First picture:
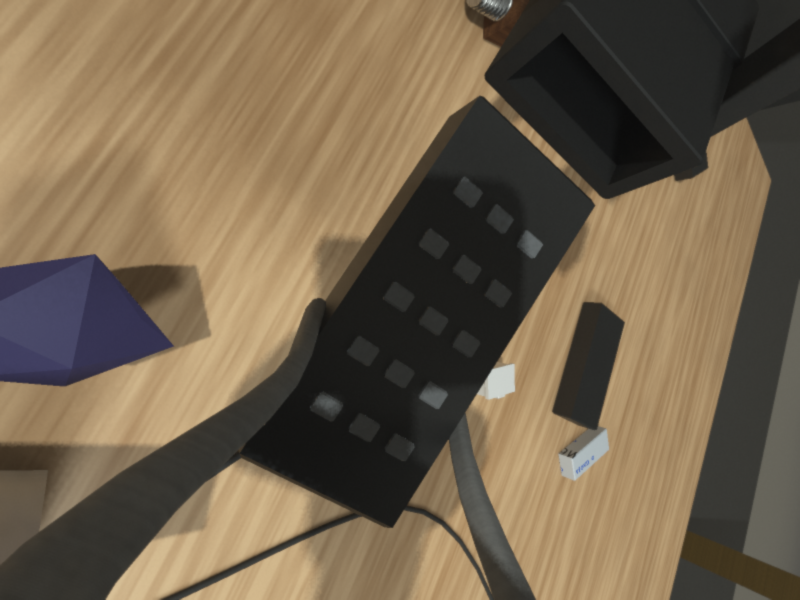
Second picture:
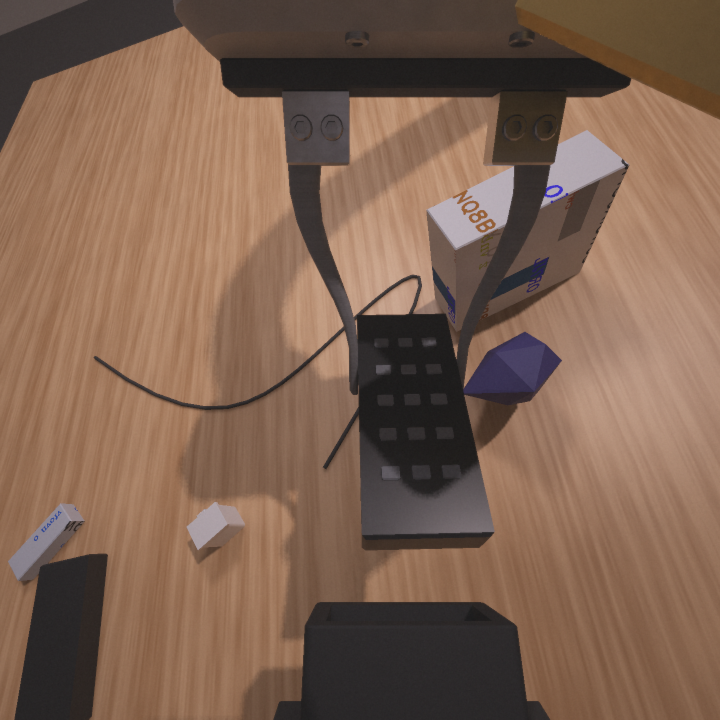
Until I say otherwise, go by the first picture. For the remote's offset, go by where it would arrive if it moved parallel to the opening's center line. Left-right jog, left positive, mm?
-8.9 mm

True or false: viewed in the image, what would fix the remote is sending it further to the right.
True

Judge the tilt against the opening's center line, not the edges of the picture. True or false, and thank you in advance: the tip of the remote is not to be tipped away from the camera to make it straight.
False

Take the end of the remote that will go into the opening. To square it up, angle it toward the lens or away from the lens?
Away from the lens

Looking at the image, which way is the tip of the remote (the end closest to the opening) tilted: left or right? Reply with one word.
right

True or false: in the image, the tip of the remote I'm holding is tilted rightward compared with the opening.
True

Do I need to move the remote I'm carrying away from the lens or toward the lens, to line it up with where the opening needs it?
I need to move it toward the lens.

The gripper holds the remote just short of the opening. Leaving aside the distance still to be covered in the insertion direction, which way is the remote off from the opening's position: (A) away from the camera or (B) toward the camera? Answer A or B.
A

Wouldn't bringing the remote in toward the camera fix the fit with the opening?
Yes
